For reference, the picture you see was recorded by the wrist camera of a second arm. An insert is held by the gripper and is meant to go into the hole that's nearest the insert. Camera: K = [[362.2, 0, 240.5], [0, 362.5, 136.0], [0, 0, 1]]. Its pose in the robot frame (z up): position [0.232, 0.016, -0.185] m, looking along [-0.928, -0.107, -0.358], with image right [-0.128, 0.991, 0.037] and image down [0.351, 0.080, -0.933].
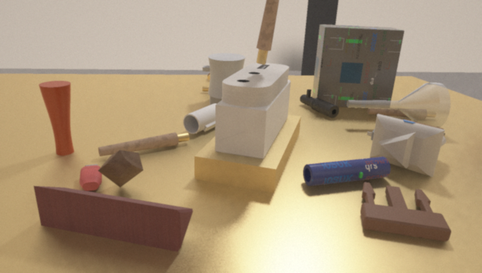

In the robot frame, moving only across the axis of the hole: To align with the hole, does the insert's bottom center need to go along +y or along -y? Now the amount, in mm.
-y, 4.3 mm
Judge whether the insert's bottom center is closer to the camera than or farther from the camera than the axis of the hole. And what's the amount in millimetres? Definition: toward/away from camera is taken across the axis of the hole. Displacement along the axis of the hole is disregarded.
Unclear from this view: somewhere between 6.0 mm closer and 9.0 mm farther. I'd look again from closer, or from another side.
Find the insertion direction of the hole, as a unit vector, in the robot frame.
[0.00, 0.00, -1.00]
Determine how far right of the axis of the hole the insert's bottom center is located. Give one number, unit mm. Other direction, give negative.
+4.2
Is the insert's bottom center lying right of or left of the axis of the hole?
Right
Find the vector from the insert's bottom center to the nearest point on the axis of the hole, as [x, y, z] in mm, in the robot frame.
[-0.5, -4.3, 0.0]
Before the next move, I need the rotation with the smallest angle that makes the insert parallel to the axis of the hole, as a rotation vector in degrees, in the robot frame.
[8, -1, 0]
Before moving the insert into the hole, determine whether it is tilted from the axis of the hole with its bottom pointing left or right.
Left
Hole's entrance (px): (254, 73)
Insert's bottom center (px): (260, 63)
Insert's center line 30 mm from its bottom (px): (269, 18)
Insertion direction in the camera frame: [-0.04, 0.93, 0.36]
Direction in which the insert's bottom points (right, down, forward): [-0.16, 0.91, 0.39]
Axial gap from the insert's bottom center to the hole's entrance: 7.2 mm
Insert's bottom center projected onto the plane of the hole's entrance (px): (260, 73)
